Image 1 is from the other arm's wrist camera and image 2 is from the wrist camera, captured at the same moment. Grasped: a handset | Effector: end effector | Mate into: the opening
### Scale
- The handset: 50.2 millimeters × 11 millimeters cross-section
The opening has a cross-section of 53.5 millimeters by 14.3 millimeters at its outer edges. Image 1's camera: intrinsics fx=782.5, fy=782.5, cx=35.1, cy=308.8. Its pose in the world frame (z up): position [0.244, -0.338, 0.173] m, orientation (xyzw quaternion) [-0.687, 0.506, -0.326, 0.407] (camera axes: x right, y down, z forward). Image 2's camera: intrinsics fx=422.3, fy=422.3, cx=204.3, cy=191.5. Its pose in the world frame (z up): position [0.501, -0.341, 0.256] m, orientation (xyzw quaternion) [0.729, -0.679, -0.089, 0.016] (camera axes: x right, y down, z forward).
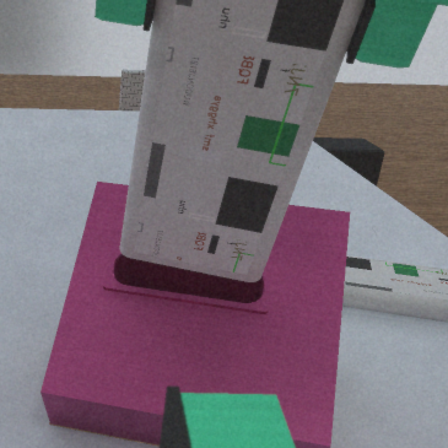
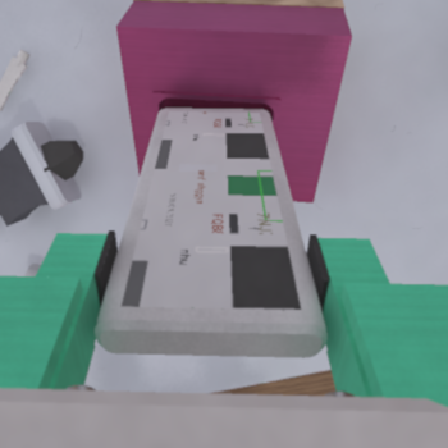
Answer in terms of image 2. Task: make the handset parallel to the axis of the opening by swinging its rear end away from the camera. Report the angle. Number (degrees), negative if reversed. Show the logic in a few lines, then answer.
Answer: If it were straight, the handset would be seen about 34° from end-on
It's seen about 24° from end-on
Its rear end leans 34 - 24 = 10° towards the camera, so its tip points away from the camera
Final answer: 10
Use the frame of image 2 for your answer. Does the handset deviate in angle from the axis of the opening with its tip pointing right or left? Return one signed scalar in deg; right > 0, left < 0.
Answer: -4
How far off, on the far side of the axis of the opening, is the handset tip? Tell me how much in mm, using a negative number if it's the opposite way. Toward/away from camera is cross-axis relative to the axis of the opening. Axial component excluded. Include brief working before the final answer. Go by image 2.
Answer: Image 2: tip at (213, 119), opening at (215, 114)
Image 1: tip at (189, 261), opening at (187, 276)
Let g be the gap along the axis, d the offset away from image 2's camera, and s the offset to the right in image 2
s ≈ -0.2 mm
In image 2 it looks 2.0 mm out along the axis: 0.55 g + 0.84 d = 2.0
In image 1 it looks 5.4 mm out along the axis: 0.52 g - 0.83 d - 0.21 s = 5.4
Solving: g = 6.9 mm, d = -2.1 mm
Final answer: -2.1
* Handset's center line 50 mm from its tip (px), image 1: (217, 152)
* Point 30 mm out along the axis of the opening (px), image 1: (191, 228)
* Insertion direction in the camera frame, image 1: [0.13, 0.49, 0.86]
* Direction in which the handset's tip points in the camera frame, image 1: [-0.01, 0.61, 0.79]
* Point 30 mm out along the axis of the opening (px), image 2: (207, 154)
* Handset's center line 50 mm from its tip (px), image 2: (213, 177)
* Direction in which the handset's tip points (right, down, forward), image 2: [0.02, -0.55, 0.83]
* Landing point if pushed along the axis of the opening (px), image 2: (215, 110)
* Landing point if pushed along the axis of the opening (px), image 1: (188, 271)
